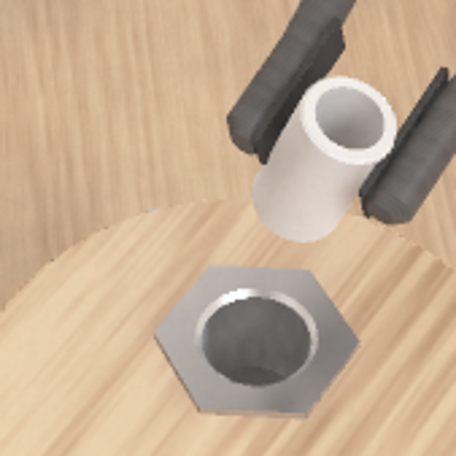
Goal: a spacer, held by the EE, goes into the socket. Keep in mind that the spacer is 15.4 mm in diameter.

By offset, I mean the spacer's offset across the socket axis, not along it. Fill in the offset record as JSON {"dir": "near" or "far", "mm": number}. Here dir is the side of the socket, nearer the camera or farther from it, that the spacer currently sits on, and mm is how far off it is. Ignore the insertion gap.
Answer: {"dir": "far", "mm": 6}

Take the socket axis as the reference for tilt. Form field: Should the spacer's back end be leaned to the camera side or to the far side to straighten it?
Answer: The back end should be leaned 9.1° to the far side.

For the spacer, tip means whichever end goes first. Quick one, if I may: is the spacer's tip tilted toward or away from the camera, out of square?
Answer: Away

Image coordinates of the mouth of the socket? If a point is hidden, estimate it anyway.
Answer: (256, 336)

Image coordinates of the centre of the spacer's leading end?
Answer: (296, 200)

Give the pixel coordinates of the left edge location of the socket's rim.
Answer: (201, 333)

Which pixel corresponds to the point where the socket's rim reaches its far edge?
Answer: (259, 293)

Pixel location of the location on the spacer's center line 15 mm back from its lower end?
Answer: (327, 152)

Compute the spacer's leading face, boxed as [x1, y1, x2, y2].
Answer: [251, 160, 340, 242]

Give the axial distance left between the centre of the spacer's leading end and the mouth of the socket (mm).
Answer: 30

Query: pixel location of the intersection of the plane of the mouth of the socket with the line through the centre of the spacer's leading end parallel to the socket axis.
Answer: (287, 310)
